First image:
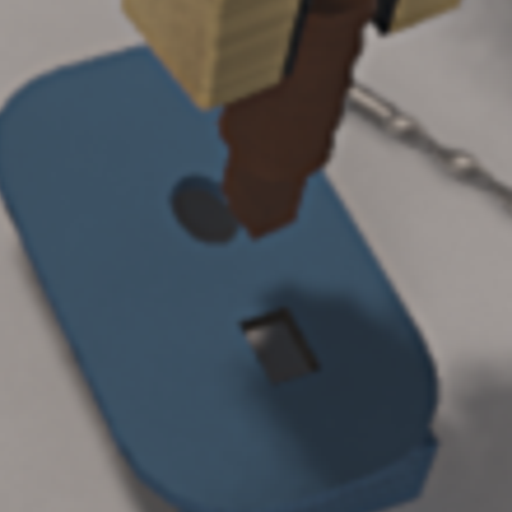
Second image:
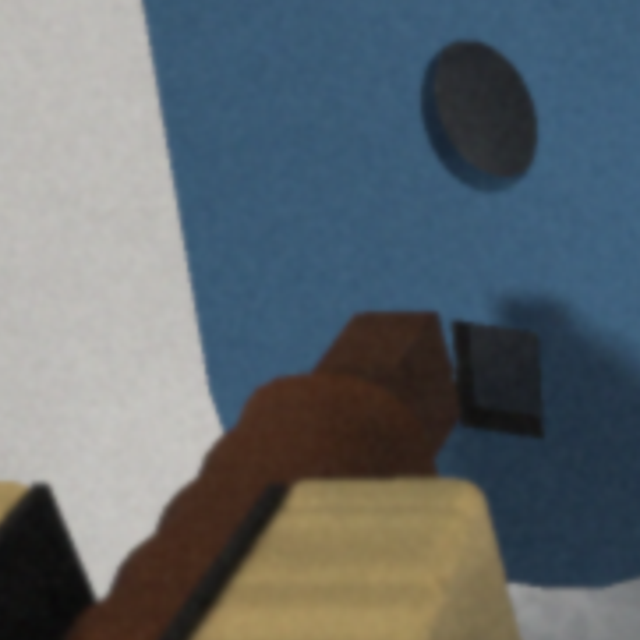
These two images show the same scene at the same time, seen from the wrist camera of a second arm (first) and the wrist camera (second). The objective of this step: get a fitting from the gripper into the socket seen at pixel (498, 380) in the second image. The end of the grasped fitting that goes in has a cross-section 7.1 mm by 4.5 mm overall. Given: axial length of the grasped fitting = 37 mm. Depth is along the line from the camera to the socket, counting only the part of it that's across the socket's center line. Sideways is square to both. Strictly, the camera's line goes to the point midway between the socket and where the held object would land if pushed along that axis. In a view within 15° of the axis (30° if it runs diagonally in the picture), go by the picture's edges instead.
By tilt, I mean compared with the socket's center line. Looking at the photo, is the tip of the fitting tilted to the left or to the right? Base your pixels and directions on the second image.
To the left.

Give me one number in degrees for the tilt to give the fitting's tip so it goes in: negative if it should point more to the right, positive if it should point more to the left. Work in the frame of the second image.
-2°

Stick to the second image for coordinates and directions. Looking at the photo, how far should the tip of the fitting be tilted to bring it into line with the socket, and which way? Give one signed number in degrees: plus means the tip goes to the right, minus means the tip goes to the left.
2°

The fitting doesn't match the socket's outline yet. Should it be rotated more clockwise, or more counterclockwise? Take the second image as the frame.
It should be rotated more clockwise.

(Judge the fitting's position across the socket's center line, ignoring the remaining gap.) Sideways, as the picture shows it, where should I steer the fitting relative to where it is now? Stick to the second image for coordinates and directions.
Further right

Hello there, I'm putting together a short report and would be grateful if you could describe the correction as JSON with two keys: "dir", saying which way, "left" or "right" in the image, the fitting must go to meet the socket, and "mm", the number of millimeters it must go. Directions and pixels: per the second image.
{"dir": "right", "mm": 4.9}

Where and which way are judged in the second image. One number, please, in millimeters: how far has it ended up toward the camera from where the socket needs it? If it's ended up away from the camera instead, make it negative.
+7.1 mm

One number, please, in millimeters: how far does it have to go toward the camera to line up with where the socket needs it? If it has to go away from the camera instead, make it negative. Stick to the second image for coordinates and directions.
-7.1 mm
